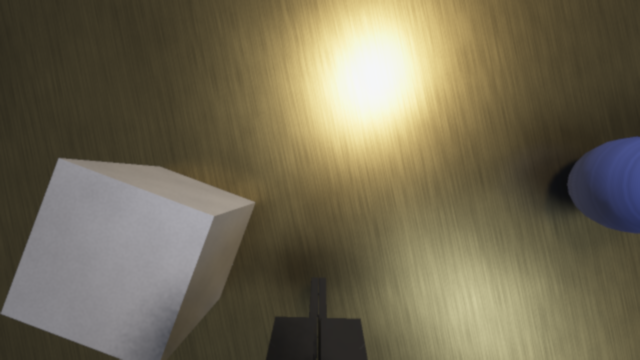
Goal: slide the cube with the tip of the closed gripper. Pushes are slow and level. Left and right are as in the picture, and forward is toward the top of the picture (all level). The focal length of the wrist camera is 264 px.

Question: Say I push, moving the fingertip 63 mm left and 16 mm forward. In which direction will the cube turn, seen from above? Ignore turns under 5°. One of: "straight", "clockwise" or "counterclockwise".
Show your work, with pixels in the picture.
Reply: The push goes from [318, 296] to [177, 260].
In the picture, it goes mostly left.
The center of mass is at [158, 244]. Projected to the push's height, it's at [171, 239].
The push's line passes below the center of mass.
Pushing left, below the center of mass, turns it clockwise.
Answer: clockwise
